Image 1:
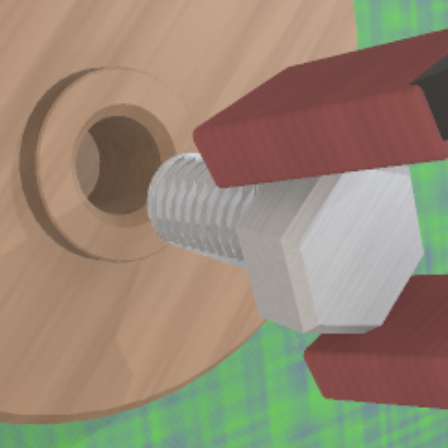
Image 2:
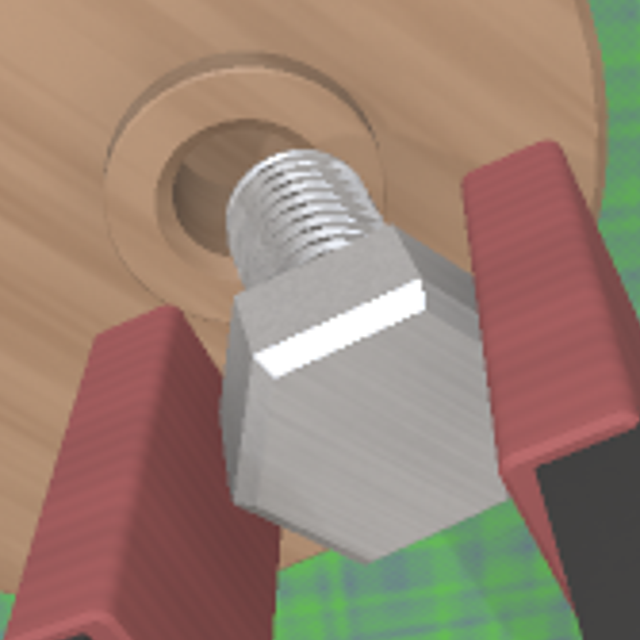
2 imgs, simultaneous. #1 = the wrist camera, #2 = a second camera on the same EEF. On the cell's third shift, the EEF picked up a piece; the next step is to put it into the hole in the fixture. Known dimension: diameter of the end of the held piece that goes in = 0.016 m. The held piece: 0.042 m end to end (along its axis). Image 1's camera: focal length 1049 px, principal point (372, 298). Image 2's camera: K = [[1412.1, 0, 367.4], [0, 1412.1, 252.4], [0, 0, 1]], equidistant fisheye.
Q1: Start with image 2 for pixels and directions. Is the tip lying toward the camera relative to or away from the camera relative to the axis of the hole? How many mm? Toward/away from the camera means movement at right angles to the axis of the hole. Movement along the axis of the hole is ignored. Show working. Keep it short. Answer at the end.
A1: Image 2: tip at (296, 213), hole at (245, 202)
Image 1: tip at (184, 198), hole at (126, 166)
Let g be the gap along the axis, d the offset away from image 2's camera, and s the offset to the right in image 2
s ≈ 5.4 mm
In image 2 it looks 1.7 mm out along the axis: 0.44 g + 0.9 d - 0.03 s = 1.7
In image 1 it looks 9.4 mm out along the axis: 0.55 g - 0.83 d + 0.13 s = 9.4
Solving: g = 10.9 mm, d = -3.3 mm
Answer: toward, 3.3 mm
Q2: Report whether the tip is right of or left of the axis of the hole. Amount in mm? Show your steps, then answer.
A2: Tip at (296, 213), hole at (245, 202)
Gap along the axis ≈ 10.9 mm
Pushed straight in, it lands at (289, 170)
Its miss has a component of 47.8 px right
Scale that way ≈ 8.8 px/mm
Offset = 47.8 / 8.8 = 5.4 mm
Answer: right, 5.4 mm
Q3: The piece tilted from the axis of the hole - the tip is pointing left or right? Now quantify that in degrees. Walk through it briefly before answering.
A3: Tip at (296, 213)
30 mm back along its center line: (362, 364)
If it were straight, that would be at (321, 366)
The difference has a component of 40.3 px right
At about 11.36 px/mm, that's 40.3 / 11.36 = 3.5 mm
Its tail end leans asin(3.5 / 30) = 7° that way, so its tip points left
Answer: left, 7°
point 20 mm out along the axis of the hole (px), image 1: (198, 169)
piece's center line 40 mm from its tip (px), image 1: (355, 246)
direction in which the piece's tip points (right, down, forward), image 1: [-0.71, -0.23, 0.66]
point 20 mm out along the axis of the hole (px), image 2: (253, 289)
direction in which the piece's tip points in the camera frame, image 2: [-0.24, -0.47, 0.85]
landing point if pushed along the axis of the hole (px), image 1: (146, 195)
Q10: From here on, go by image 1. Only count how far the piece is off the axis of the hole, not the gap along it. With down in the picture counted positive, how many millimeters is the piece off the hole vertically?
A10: 4.7 mm
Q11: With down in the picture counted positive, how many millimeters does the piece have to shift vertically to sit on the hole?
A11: -4.7 mm
